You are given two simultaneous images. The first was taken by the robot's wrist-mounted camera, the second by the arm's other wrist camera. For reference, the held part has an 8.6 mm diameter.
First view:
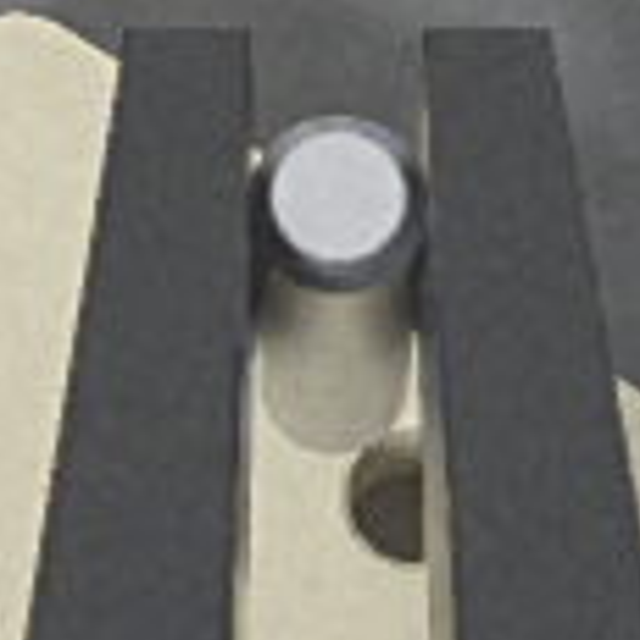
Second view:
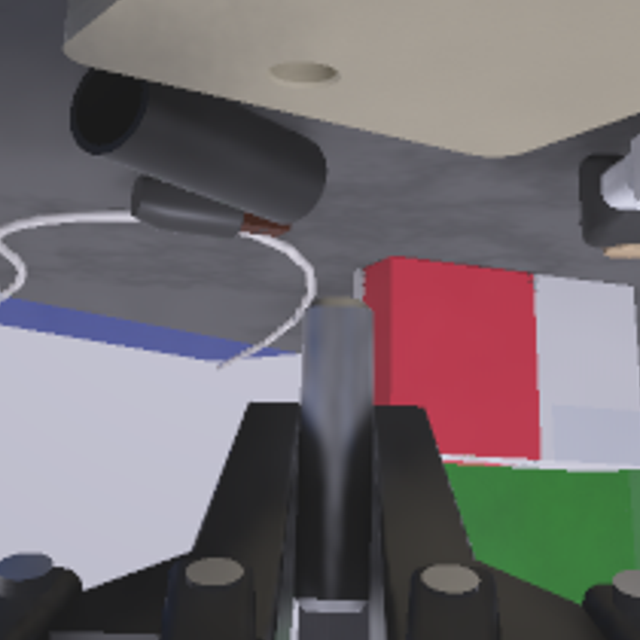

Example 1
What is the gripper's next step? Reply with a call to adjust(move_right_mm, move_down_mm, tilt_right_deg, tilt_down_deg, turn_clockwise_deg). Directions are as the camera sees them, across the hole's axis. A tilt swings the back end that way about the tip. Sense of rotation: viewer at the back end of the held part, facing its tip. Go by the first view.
adjust(5.5, -0.3, 0, 0, 0)
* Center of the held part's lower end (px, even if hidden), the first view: (333, 383)
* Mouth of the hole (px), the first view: (413, 492)
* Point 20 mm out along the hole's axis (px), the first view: (423, 418)
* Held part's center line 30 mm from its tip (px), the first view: (338, 221)
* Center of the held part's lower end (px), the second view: (339, 301)
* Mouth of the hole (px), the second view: (303, 75)
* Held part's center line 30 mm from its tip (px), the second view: (332, 572)
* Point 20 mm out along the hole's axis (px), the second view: (297, 224)
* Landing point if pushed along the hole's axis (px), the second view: (344, 75)
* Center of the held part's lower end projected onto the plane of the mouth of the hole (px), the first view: (331, 497)
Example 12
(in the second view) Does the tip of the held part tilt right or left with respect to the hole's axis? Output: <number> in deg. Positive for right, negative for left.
0
